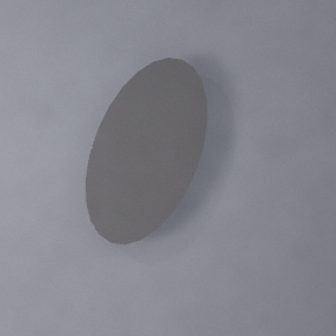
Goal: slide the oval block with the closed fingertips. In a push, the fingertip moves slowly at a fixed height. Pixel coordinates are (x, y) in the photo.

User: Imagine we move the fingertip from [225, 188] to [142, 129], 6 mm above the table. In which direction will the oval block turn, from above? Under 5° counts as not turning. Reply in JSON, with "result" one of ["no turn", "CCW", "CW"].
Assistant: {"result": "CCW"}

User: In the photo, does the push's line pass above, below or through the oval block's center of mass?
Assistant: Above it

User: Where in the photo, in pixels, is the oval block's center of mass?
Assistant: [145, 150]
